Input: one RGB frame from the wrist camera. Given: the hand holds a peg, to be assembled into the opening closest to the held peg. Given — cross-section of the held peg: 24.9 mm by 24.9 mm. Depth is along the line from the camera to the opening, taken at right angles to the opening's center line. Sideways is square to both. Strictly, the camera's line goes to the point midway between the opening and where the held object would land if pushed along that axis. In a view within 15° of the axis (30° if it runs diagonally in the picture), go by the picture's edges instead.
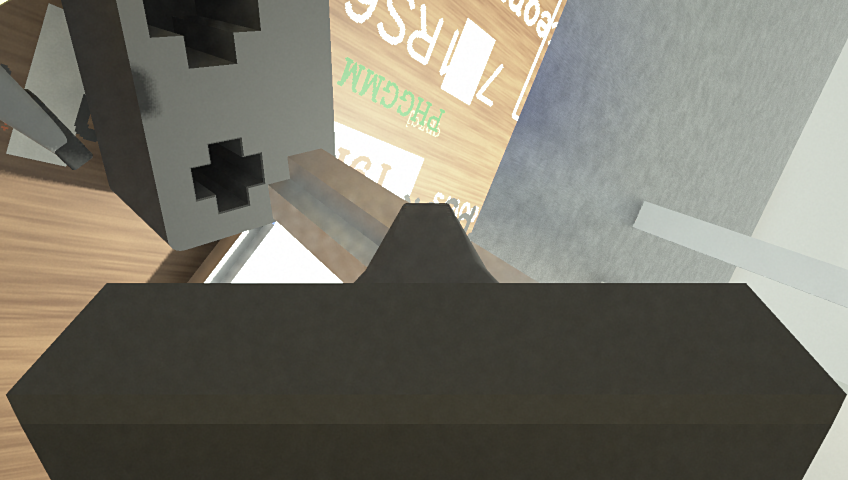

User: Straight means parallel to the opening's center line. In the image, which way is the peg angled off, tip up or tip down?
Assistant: Tip up
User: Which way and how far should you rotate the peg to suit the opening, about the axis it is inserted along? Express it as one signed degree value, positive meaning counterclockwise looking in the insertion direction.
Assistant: -3°
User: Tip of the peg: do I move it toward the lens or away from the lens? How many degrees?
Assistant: Toward the lens, 4°
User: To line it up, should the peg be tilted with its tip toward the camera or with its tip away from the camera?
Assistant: Tilt it 4° with its tip toward the camera.
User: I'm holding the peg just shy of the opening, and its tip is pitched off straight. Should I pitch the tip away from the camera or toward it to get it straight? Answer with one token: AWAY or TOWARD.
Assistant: TOWARD
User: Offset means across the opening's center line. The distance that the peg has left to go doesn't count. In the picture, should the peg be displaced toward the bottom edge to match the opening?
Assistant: Yes
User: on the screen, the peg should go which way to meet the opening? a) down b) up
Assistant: a
